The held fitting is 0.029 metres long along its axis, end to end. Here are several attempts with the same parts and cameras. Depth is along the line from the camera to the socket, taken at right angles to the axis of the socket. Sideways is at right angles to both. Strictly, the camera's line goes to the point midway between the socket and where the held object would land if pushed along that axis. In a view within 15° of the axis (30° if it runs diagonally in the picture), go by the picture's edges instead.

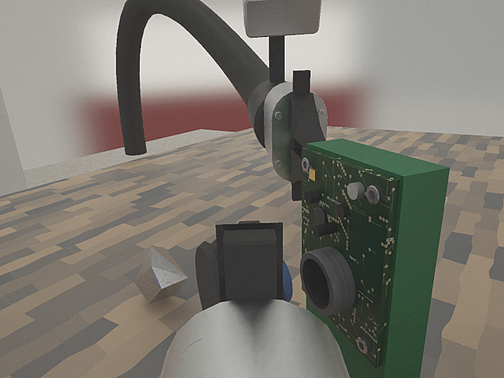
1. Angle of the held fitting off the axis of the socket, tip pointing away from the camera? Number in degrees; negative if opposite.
0.5
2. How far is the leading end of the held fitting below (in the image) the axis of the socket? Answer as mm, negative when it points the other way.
-5

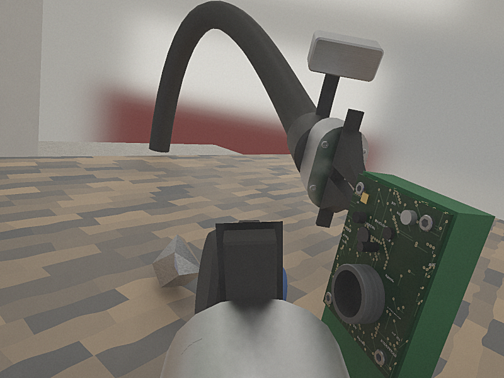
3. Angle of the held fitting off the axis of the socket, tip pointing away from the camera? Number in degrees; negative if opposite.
-6.2
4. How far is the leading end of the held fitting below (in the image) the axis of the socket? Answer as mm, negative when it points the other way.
-2

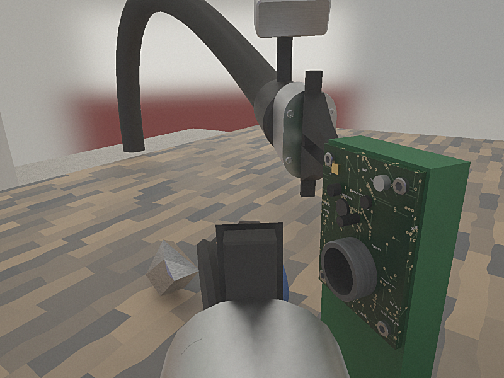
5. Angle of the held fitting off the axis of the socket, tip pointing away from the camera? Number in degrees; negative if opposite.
-7.2
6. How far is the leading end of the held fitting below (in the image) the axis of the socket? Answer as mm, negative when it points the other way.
-2

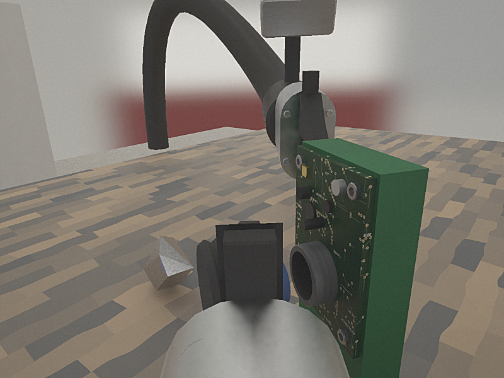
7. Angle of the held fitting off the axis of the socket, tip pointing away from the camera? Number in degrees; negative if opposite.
0.0
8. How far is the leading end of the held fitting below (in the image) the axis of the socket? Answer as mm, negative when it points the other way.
0

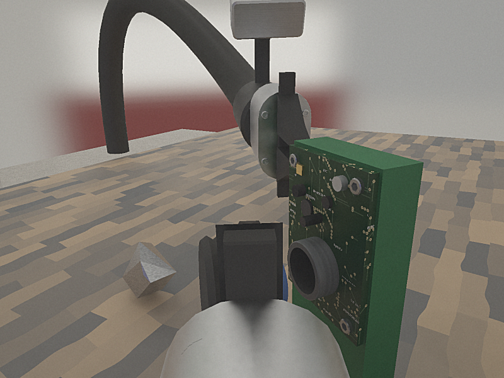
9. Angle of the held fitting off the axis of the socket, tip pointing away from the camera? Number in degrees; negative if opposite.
-7.4
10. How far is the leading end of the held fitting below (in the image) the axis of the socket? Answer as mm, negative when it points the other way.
2

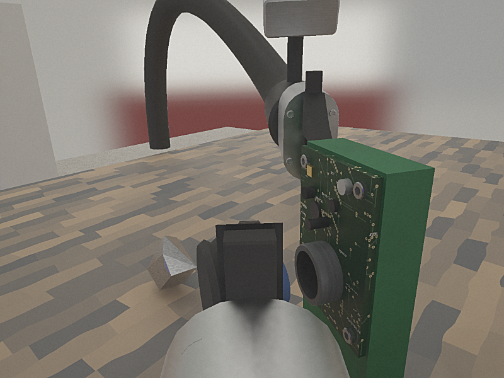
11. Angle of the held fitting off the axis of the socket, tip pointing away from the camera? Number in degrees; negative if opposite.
-0.1
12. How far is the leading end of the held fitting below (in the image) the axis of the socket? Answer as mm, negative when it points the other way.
0

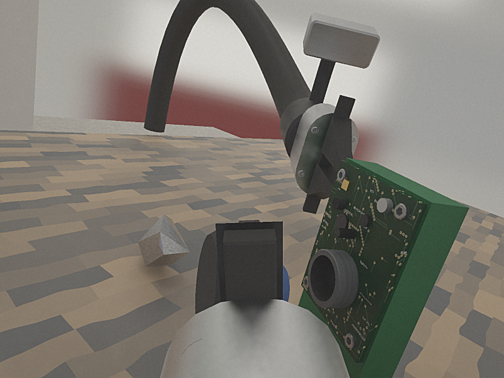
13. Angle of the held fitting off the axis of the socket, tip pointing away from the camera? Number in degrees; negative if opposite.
-3.7
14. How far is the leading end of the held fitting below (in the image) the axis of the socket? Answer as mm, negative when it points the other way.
4

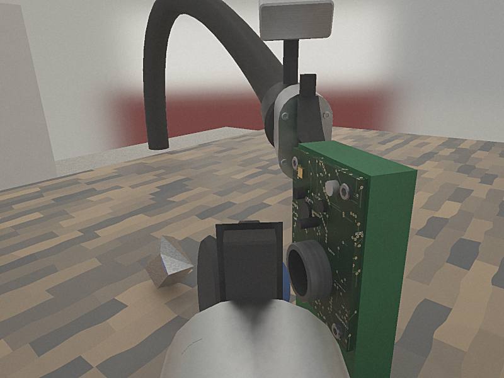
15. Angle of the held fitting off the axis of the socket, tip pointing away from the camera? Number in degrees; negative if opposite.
3.3
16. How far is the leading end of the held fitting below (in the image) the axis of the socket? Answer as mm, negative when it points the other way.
3
